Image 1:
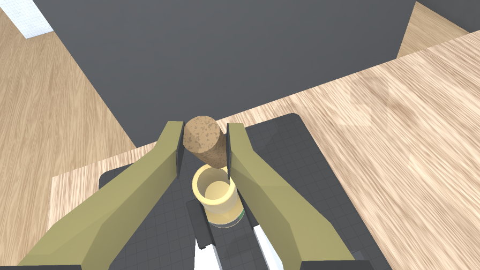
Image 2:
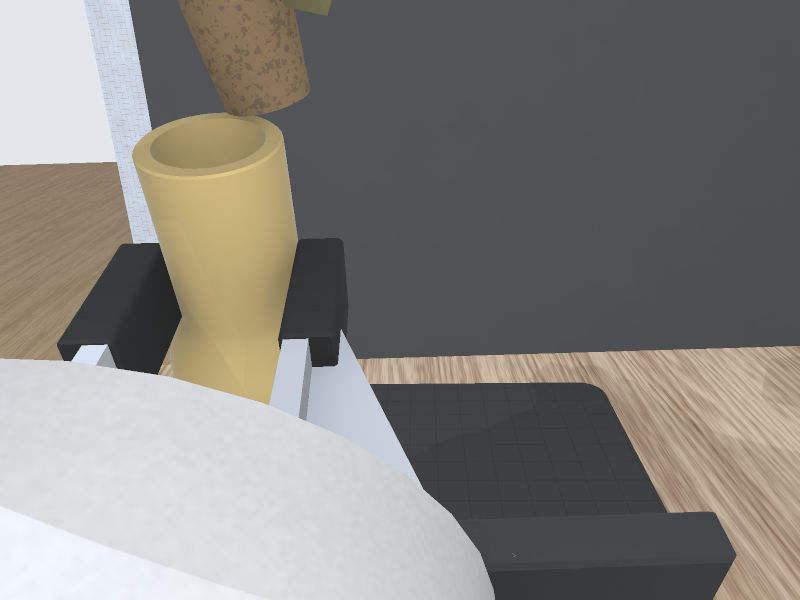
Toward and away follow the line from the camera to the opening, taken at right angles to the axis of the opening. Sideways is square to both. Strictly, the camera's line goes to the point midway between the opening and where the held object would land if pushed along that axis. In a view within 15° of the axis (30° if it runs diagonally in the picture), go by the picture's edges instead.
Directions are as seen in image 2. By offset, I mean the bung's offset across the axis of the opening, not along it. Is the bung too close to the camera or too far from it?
Too far
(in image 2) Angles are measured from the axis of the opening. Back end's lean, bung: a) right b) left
b
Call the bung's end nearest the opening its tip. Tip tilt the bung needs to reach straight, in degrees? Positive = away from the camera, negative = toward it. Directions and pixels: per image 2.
+6°
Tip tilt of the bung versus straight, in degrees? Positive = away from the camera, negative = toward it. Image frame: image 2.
-6°
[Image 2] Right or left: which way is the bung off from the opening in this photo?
It's off to the right.
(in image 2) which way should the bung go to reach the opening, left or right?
left
